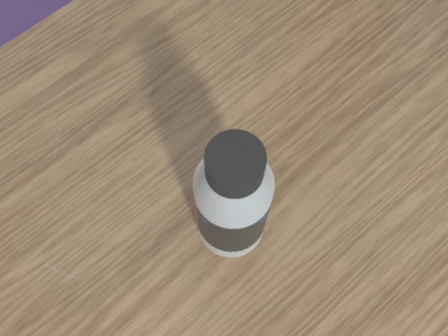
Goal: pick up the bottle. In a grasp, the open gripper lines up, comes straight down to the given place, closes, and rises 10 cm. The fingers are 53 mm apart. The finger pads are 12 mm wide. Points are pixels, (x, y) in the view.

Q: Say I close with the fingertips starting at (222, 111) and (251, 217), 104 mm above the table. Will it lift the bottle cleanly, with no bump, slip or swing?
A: Yes
